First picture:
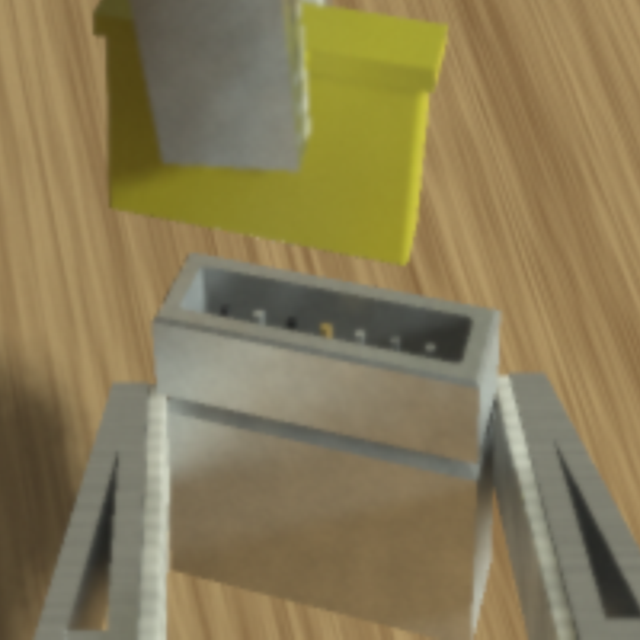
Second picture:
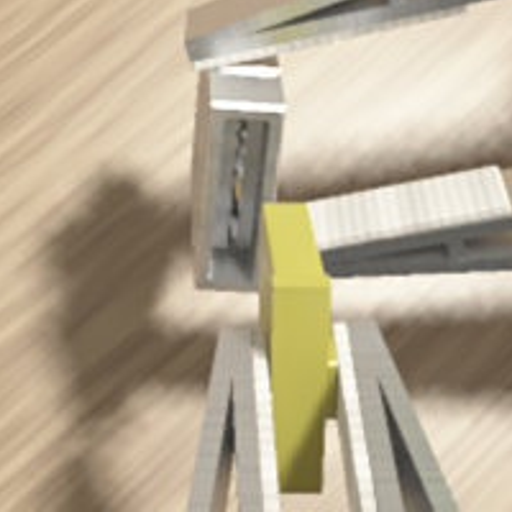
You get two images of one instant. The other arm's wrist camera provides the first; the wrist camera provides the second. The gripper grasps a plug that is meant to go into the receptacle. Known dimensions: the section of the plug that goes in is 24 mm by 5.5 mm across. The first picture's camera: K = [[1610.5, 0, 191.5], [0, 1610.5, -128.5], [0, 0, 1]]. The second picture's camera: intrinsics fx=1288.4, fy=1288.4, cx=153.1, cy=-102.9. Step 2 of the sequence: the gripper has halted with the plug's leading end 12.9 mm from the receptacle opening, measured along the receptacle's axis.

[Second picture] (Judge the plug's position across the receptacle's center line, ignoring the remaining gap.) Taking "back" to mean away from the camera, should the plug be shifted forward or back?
forward

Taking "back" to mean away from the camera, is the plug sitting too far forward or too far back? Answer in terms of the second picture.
too far back

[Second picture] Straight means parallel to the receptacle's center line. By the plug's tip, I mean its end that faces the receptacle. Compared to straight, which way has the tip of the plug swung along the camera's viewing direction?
Away from the camera

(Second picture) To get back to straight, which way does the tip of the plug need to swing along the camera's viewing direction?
Toward the camera

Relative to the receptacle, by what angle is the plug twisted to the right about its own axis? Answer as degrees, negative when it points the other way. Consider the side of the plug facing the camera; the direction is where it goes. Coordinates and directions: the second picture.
-3.8

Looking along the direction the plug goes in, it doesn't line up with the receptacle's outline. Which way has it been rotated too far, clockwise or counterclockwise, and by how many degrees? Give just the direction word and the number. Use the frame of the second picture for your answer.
counterclockwise 3.8
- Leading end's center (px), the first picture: (261, 217)
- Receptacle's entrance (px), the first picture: (325, 312)
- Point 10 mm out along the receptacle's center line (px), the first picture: (323, 217)
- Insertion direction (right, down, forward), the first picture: [0.05, 0.90, 0.44]
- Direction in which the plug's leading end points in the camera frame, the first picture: [-0.01, 0.88, 0.47]
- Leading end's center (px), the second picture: (281, 292)
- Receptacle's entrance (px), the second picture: (238, 202)
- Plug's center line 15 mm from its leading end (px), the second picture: (295, 371)
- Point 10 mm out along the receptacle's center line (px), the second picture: (242, 249)
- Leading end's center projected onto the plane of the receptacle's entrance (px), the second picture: (273, 229)
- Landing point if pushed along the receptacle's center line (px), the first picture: (266, 342)

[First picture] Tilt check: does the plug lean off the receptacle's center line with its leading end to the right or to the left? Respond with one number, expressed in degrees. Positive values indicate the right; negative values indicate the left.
-3.8

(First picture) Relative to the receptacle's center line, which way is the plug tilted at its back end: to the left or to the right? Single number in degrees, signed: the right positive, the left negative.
3.8
